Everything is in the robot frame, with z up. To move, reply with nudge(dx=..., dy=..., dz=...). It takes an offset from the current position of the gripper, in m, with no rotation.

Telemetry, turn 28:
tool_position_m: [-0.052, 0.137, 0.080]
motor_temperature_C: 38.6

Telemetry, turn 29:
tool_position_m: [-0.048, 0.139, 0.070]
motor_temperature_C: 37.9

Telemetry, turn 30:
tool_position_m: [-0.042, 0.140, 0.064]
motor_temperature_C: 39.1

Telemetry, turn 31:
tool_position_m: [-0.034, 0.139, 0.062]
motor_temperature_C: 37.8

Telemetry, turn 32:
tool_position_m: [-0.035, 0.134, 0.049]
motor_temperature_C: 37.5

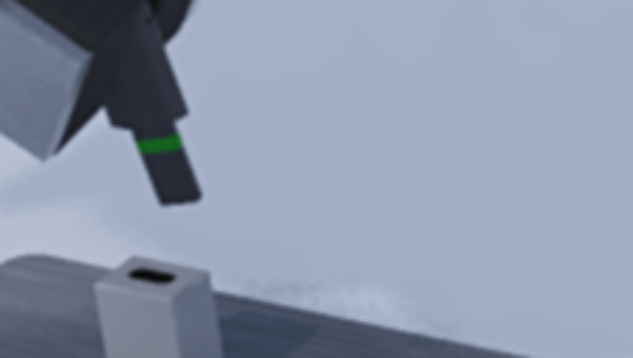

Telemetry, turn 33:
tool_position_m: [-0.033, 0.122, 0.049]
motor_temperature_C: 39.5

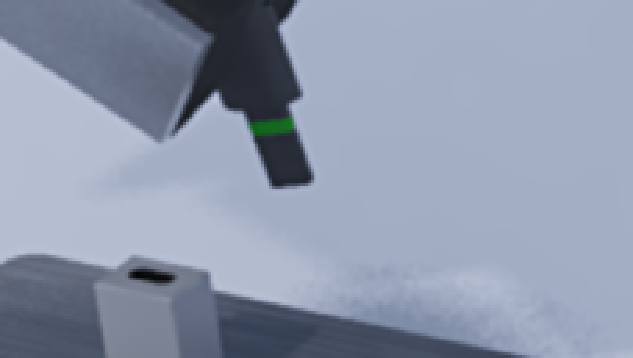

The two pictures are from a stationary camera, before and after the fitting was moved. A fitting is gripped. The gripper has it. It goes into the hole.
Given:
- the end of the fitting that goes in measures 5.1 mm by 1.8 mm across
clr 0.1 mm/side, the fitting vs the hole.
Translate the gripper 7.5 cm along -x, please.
nudge(dx=-0.075, dy=0.000, dz=0.000)
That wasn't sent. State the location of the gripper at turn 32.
[-0.035, 0.134, 0.049]
